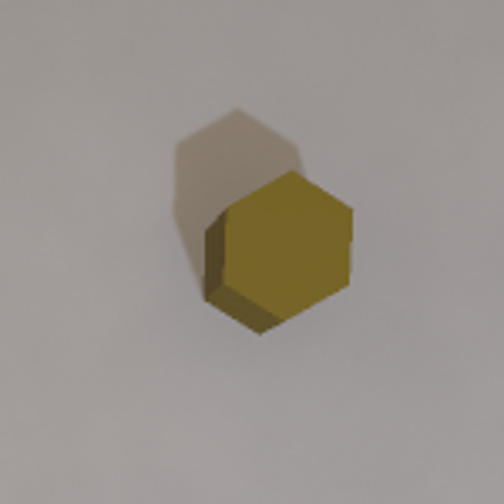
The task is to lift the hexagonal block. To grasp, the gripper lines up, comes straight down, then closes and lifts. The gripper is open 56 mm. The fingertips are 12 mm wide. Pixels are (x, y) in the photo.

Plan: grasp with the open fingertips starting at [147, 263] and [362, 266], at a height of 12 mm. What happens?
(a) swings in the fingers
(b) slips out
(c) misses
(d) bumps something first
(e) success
e
